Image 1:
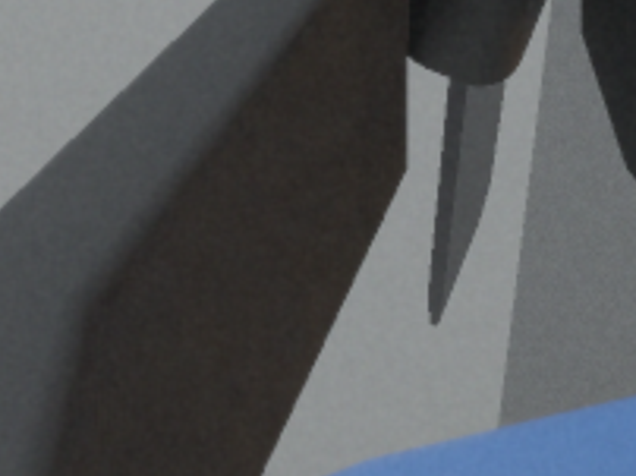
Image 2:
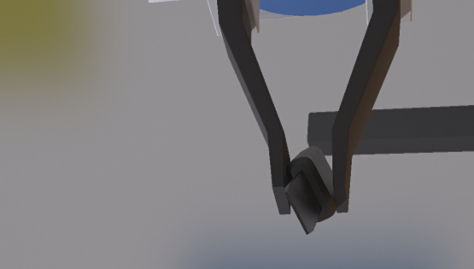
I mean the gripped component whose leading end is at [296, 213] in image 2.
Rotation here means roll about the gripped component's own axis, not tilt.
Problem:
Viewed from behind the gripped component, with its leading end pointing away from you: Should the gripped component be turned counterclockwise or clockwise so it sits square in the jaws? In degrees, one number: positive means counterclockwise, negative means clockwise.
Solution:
24.6
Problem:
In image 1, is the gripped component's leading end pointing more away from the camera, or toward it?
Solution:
away
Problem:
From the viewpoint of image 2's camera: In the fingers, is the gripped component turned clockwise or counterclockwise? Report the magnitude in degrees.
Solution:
24.6° counterclockwise
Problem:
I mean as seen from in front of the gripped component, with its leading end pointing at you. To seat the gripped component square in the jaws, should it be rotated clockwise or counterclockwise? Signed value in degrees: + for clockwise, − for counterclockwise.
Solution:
24.6
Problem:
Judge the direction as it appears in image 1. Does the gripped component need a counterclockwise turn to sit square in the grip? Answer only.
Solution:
yes
